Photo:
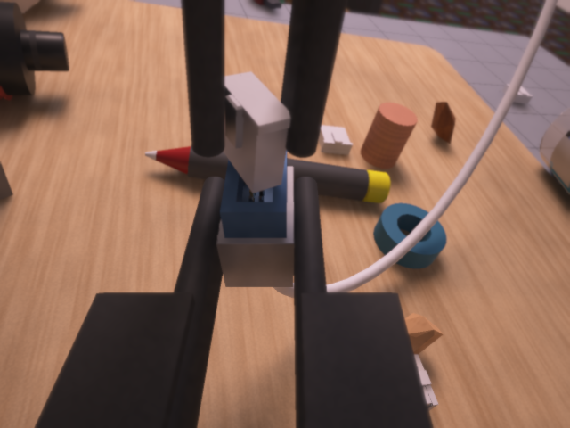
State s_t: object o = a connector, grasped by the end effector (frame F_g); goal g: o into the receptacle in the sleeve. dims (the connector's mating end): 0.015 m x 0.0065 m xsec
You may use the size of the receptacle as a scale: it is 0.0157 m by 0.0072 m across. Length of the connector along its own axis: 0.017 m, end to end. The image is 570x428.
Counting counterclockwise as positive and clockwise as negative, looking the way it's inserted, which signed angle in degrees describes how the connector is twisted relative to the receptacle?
31°

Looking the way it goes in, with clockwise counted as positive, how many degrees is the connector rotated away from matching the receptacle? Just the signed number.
-31

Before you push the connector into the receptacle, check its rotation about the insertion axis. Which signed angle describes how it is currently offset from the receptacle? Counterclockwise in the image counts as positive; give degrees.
+31°

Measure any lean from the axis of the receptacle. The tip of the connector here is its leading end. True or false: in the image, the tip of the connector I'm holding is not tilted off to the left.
False

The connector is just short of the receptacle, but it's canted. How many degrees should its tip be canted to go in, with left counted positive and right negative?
-7°

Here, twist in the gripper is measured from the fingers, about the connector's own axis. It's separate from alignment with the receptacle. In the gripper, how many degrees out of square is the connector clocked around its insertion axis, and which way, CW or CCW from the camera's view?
23° CCW

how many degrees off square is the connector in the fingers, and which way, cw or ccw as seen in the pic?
23° ccw

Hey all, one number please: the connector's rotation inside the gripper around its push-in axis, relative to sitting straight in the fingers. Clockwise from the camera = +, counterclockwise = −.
-23°

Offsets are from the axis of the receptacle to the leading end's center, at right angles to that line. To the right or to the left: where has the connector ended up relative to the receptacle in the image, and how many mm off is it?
To the left, 1.1 mm

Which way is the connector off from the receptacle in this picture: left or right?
left

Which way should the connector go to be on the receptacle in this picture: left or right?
right

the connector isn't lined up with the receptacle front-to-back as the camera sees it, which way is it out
back, away from the camera

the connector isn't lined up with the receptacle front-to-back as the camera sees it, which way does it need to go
forward, toward the camera

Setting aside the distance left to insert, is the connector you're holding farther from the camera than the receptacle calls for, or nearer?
Farther
